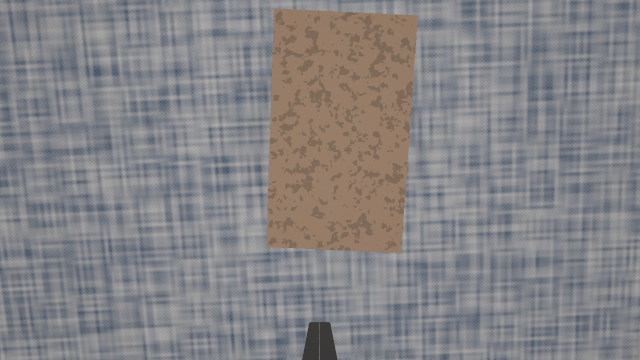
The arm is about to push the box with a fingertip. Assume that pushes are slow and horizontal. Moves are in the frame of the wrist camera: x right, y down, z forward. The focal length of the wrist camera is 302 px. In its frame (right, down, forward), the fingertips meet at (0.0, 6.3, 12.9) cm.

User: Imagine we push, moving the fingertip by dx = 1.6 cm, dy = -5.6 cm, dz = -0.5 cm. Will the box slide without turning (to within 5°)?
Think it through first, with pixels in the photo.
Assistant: The push goes from (319, 326) to (358, 194).
In the photo, it goes mostly up.
The center of mass is at (333, 140).
The push's line passes right of the center of mass.
Pushing up, right of the center of mass, turns it counterclockwise.
Answer: No.
